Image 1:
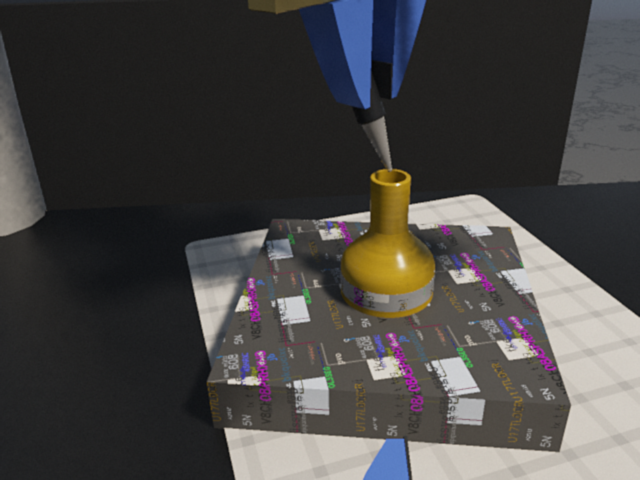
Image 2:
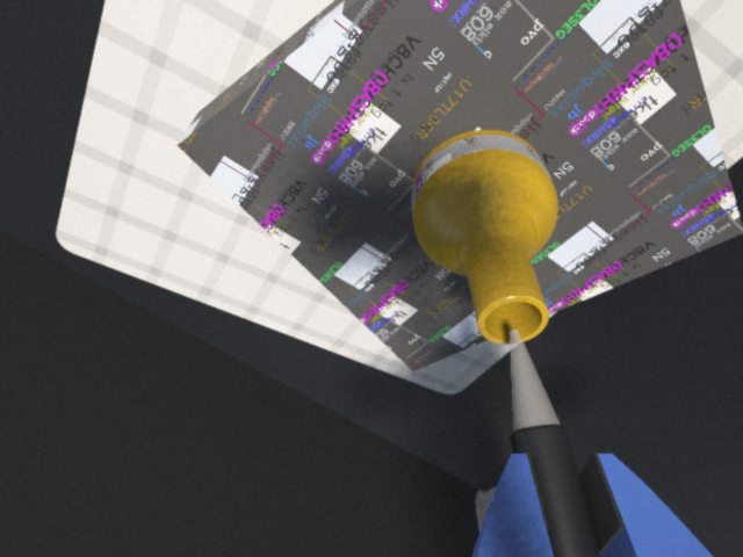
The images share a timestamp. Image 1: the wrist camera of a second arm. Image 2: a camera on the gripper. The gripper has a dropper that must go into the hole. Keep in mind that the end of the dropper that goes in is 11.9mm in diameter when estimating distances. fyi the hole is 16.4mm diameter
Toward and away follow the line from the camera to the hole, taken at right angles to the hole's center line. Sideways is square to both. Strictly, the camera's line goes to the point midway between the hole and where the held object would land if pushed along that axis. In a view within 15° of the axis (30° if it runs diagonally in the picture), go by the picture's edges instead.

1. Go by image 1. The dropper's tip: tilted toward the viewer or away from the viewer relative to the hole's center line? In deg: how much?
Toward, 8 deg

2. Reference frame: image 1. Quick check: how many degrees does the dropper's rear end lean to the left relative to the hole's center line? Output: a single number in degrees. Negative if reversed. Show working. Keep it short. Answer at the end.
Tip at [389, 170]
30 mm back along its center line: [370, 115]
If it were straight, that would be at [391, 113]
The difference has a component of 21.4 px to the left
At about 2.05 px/mm, that's 21.4 / 2.05 = 10.4 mm
Its rear end leans asin(10.4 / 30) = 20° that way, so its tip points to the right
Final answer: 20

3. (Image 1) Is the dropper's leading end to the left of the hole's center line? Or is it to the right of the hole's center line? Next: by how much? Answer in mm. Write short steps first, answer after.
Tip at [389, 170], hole at [390, 176]
Gap along the axis ≈ 2.9 mm
Pushed straight in, it lands at [389, 176]
Its miss has a component of 1.0 px to the left
Scale that way ≈ 1.97 px/mm
Offset = 1.0 / 1.97 = 0.5 mm
Final answer: Left, 0.5 mm

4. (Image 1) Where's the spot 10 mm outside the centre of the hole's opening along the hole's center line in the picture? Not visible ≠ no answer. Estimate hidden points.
[391, 158]

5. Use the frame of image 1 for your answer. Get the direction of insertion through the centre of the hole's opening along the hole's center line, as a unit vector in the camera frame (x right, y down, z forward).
[0.02, 0.87, 0.49]

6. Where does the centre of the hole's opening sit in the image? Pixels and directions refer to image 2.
[513, 321]

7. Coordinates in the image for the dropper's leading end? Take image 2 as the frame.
[514, 331]

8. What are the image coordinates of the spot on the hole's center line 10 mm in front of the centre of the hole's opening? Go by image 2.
[520, 348]

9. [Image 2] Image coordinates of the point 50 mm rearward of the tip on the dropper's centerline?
[559, 525]

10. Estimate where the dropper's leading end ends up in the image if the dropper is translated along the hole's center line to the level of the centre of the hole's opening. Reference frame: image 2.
[512, 323]
